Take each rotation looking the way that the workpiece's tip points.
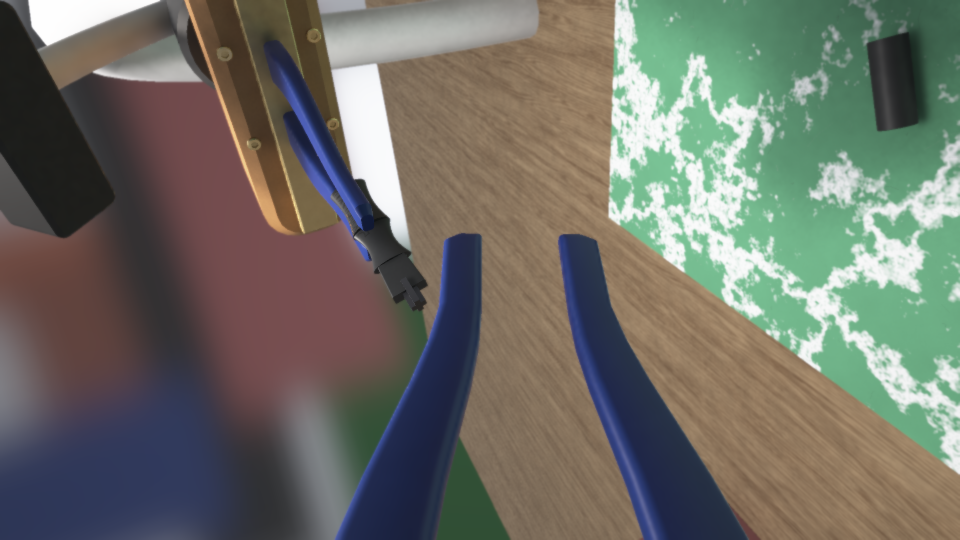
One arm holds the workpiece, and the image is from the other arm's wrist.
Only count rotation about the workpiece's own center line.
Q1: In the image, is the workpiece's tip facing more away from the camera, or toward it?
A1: Toward
